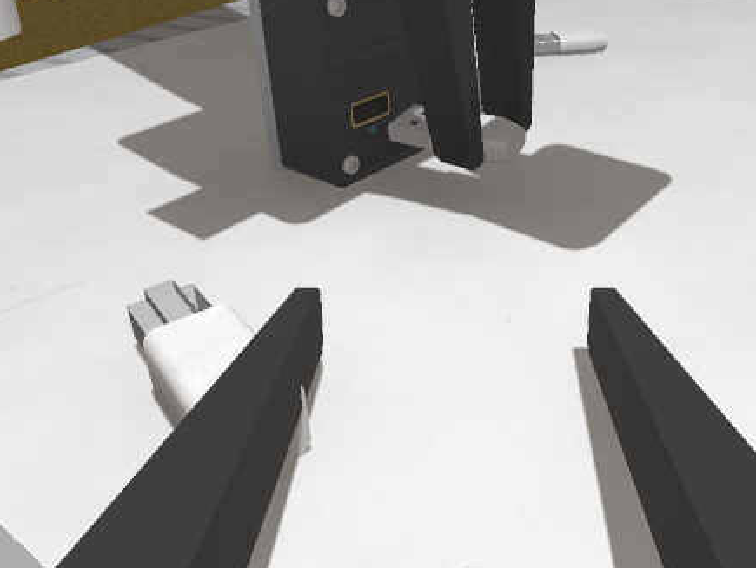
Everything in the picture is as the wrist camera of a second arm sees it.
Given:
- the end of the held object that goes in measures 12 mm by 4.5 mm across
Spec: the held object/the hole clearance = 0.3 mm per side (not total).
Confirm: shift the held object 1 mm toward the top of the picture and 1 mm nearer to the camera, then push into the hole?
Not yet. Tilt the held object's tail end 4° toward the bottom of the picture and 7° nearer to the camera, pivoting on its tip. Turn it 7° clockwise, as seen from its tail end. Then make that move, and guide it straight in.
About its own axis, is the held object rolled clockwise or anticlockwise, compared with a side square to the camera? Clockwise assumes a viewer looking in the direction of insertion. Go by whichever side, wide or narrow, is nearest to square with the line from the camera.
anticlockwise
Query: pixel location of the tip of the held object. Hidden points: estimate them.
(401, 122)
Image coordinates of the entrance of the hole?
(370, 109)
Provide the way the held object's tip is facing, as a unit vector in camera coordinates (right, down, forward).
[-0.86, -0.23, 0.46]
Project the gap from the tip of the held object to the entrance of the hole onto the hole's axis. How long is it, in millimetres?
10 mm
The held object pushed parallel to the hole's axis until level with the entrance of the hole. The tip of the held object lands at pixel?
(371, 114)
